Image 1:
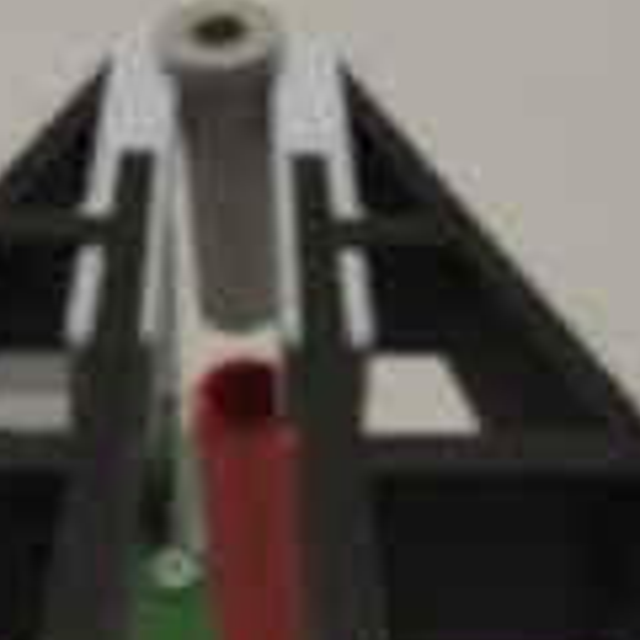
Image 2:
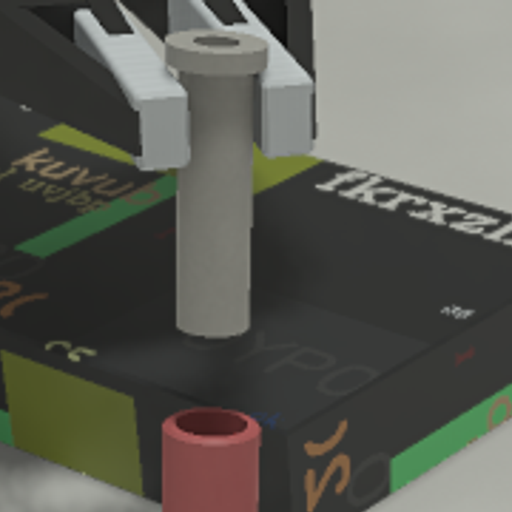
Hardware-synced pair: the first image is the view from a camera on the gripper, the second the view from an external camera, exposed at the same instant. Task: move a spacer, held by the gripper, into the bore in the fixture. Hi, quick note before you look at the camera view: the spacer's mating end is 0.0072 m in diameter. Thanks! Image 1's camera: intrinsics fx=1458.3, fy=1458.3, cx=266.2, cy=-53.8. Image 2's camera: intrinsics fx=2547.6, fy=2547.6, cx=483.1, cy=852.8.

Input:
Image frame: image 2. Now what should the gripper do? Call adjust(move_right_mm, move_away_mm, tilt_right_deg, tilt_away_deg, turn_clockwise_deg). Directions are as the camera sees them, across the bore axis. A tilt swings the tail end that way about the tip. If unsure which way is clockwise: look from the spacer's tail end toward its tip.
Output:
adjust(0.1, 0.0, 0, 0, 0)
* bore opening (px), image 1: (245, 391)
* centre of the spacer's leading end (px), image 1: (239, 304)
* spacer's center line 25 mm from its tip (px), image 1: (221, 56)
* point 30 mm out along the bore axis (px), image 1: (224, 112)
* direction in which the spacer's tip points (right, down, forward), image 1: [0.05, 0.87, 0.50]
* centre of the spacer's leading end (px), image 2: (212, 325)
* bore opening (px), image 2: (211, 423)
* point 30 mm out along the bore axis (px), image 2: (216, 123)
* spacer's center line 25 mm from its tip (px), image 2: (216, 67)
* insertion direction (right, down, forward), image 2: [-0.07, 0.86, 0.50]
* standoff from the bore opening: 10.2 mm
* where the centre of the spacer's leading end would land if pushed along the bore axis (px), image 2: (210, 423)
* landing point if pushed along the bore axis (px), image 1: (245, 391)
